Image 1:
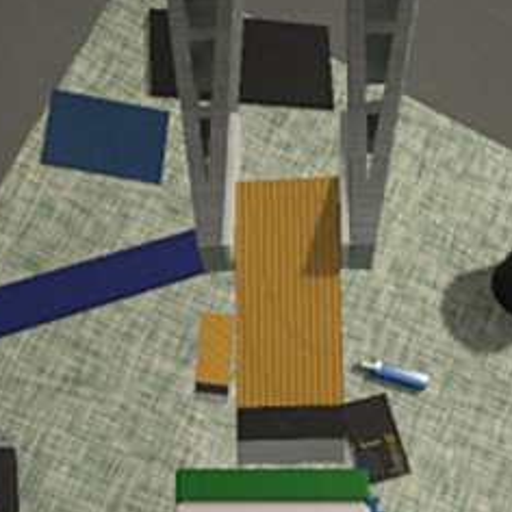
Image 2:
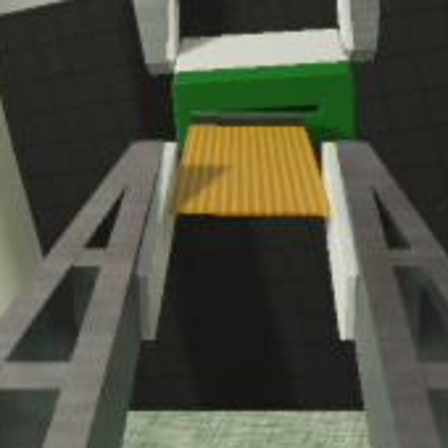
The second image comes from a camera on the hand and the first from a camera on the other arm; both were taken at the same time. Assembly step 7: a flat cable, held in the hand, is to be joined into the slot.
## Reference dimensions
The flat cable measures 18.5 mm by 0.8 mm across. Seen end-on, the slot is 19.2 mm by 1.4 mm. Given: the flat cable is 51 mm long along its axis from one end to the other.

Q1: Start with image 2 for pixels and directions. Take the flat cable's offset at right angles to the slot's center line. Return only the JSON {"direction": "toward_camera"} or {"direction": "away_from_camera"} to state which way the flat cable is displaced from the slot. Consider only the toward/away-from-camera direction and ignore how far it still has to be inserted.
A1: {"direction": "toward_camera"}
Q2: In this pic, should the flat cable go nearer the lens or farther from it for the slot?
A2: Farther
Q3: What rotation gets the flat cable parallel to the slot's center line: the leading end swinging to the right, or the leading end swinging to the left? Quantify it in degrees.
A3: Right, 0.5°
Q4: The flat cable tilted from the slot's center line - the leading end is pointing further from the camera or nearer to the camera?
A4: Further
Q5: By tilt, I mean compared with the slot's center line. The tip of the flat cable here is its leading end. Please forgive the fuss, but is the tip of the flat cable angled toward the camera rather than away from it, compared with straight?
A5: No
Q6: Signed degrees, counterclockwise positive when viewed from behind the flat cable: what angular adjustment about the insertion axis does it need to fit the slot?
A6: +4.9
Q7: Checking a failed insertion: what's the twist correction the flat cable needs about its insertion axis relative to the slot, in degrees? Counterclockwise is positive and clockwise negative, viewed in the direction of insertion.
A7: 4.9°
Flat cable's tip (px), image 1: (290, 463)
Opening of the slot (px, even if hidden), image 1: (272, 479)
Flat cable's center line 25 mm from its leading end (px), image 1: (288, 321)
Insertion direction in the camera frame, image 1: [0.00, 0.94, -0.34]
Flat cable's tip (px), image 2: (246, 114)
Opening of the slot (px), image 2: (264, 113)
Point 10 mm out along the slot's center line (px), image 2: (266, 138)
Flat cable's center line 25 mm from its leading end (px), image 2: (248, 152)
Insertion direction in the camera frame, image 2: [-0.03, -0.30, 0.95]
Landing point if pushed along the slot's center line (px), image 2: (246, 108)
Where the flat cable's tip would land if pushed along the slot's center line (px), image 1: (290, 477)
